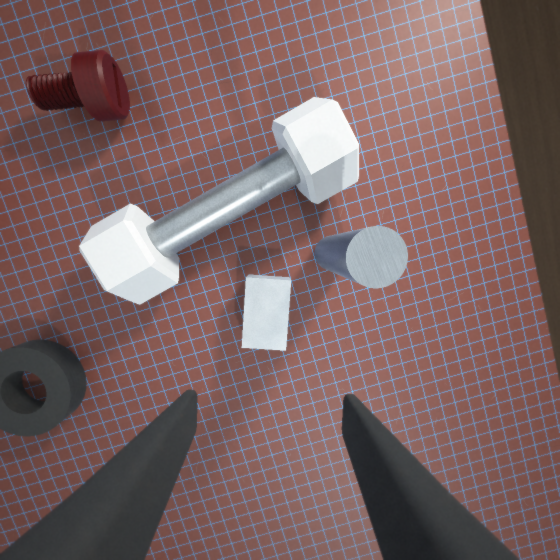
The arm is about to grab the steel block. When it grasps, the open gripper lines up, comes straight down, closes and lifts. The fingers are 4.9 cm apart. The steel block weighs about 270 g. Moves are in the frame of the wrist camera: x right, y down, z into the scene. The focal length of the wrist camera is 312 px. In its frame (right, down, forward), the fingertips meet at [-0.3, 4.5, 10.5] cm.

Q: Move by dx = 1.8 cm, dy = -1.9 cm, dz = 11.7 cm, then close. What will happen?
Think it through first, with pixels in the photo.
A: Open fingertips: [265, 314] and [334, 316]
Their height above the table: 1.4 cm
Way in: a finger hits the steel block at [264, 308].
Answer: A finger hits the steel block on the way in.

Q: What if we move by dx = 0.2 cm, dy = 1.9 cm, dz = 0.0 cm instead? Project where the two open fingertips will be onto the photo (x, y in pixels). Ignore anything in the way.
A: [204, 466] and [349, 469]
